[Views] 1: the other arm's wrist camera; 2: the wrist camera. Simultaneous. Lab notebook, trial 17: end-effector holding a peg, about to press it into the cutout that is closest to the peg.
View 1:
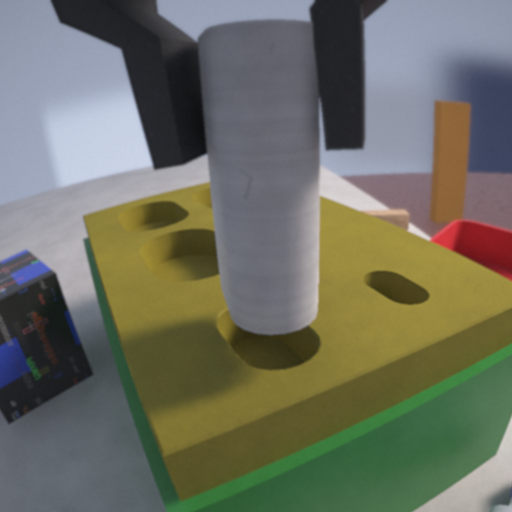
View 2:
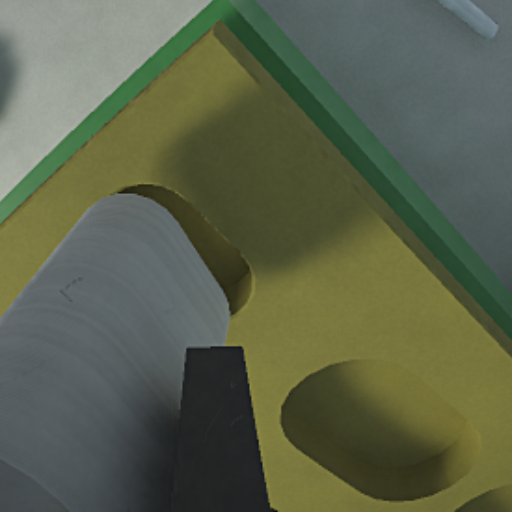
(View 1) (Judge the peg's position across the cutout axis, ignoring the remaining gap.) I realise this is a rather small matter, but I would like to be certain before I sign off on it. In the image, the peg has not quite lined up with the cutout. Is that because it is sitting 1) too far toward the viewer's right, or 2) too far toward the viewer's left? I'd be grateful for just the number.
1
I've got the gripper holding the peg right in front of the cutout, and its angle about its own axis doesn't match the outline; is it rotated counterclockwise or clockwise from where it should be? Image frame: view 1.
It's rotated 13° clockwise from where it should be.
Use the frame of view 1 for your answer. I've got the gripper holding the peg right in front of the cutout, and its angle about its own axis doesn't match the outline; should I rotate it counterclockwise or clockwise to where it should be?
Rotate it 13° counterclockwise.
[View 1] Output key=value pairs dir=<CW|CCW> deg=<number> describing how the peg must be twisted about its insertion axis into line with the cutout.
dir=CCW deg=13
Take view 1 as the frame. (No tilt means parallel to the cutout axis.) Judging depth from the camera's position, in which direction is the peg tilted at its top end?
Toward the camera's position
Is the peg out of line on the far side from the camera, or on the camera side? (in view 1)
On the camera side, 3.1 mm.
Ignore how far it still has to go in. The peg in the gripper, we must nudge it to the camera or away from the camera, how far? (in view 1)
Away from the camera, 3.1 mm.
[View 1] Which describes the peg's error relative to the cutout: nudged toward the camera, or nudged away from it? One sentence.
It's nudged toward the camera.
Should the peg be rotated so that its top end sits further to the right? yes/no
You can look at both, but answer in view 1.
no
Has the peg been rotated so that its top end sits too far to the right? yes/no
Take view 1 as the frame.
yes
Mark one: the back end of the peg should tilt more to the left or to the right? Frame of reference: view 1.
left
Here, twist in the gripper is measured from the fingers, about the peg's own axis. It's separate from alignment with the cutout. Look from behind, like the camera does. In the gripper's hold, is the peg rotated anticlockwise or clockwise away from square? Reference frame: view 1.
It's rotated anticlockwise by 27 degrees.
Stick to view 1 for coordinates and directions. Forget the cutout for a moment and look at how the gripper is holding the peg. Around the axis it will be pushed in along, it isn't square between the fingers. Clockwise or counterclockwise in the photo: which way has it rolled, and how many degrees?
counterclockwise, 27 degrees
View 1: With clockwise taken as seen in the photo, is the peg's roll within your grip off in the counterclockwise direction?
Yes
